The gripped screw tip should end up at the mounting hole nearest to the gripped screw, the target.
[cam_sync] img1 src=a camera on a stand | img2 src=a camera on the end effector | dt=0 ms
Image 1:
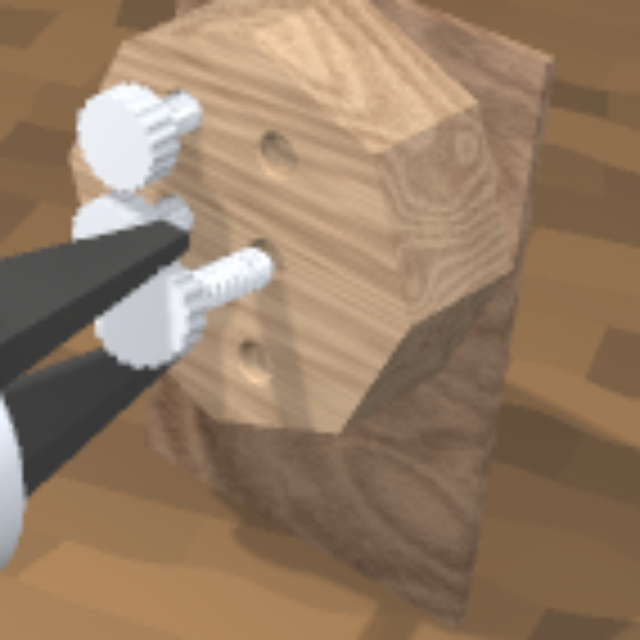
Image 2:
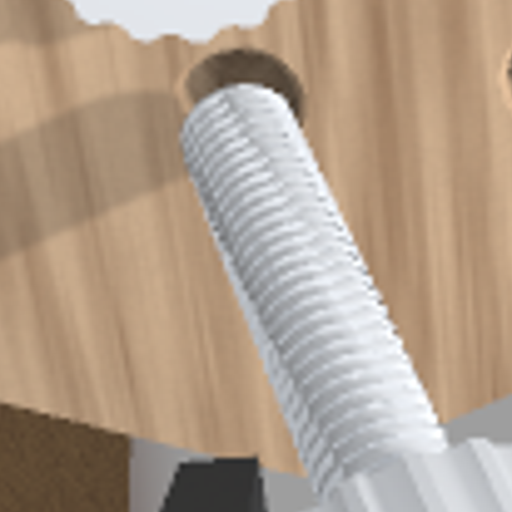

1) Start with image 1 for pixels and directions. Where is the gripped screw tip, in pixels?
(254,268)
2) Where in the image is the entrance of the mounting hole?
(265,261)
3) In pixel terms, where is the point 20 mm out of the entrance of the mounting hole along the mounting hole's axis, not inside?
(208,292)
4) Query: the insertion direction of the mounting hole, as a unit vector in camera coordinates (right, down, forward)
[0.77, -0.36, 0.52]
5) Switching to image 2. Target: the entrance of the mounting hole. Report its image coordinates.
(238,107)
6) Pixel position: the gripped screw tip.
(235,129)
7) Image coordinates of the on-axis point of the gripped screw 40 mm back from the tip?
(385,476)
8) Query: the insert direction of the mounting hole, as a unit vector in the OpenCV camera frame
[0.04, -0.41, 0.91]
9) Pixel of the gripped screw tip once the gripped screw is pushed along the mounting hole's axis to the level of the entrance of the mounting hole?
(237,108)
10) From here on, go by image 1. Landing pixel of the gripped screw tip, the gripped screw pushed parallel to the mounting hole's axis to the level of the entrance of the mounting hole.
(266,262)
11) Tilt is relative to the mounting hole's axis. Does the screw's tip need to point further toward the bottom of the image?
No
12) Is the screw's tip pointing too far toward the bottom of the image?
Yes
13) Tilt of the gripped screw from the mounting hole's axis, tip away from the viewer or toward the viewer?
Away
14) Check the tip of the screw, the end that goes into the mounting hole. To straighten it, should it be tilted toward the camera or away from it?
Toward the camera
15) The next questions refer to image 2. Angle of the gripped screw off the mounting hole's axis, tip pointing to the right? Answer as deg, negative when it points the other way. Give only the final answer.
-18.1
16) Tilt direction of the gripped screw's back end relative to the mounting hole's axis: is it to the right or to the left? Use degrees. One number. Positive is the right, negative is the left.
18.1
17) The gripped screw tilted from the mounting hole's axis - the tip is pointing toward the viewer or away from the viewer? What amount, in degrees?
Toward, 8.9 degrees
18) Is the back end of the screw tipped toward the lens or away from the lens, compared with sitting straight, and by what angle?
Away from the lens, 8.9°
